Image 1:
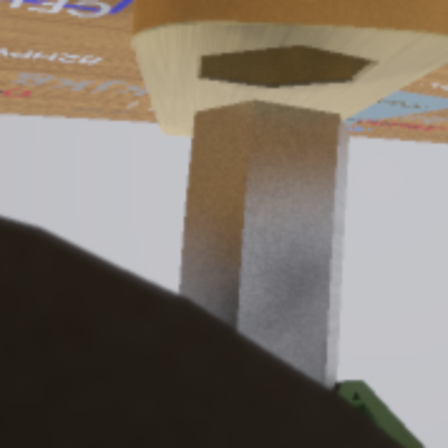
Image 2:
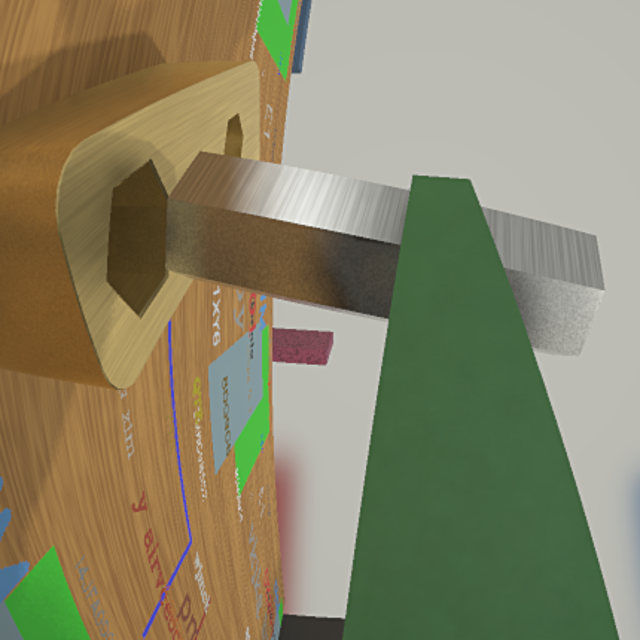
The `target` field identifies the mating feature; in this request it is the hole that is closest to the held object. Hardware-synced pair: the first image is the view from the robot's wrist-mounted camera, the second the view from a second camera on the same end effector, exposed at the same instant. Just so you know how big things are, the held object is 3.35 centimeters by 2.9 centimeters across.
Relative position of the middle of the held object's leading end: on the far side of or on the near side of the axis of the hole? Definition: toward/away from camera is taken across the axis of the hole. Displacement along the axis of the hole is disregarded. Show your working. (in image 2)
Image 2: tip at (194, 217), hole at (143, 238)
Image 1: tip at (274, 124), hole at (283, 69)
Let g be the gap along the axis, d the offset away from image 2's camera, and s the offset downward in image 2
s ≈ -5.5 mm
In image 2 it looks 12.7 mm out along the axis: 0.89 g + 0.46 d + 0.01 s = 12.7
In image 1 it looks -1.8 mm across the axis (right is positive): -0.58 d - 0.82 s = -1.8
Solving: g = 8.7 mm, d = 10.9 mm
Answer: far side
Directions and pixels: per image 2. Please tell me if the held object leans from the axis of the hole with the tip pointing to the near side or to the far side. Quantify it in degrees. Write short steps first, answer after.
If it were straight, the held object would be seen about 69° from end-on
It's seen about 65° from end-on
Its tail end leans 69 - 65 = 4° to the near side, so its tip points to the far side
Answer: 4 degrees to the far side
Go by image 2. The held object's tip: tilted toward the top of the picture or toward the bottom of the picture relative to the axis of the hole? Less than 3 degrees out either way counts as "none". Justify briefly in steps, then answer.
Tip at (194, 217)
50 mm back along its center line: (390, 258)
If it were straight, that would be at (394, 228)
The difference has a component of 30.1 px toward the bottom of the picture
At about 4.21 px/mm, that's 30.1 / 4.21 = 7.1 mm
Its tail end leans asin(7.1 / 50) = 8° that way, so its tip points toward the top of the picture
Answer: up
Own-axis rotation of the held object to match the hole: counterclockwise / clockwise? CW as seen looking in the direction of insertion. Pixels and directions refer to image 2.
clockwise
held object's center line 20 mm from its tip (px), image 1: (267, 221)
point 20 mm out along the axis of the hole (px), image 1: (284, 176)
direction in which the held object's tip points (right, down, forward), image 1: [0.04, -0.98, 0.18]
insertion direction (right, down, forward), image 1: [-0.02, -1.00, 0.04]
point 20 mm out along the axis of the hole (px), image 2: (221, 242)
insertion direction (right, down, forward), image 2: [-0.99, -0.06, -0.12]
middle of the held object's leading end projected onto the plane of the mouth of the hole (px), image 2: (163, 216)
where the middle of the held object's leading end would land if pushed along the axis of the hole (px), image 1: (274, 82)
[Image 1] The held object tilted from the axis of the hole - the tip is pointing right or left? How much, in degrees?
5 degrees right
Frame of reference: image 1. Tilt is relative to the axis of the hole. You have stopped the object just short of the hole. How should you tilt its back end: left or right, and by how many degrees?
Right, 5°
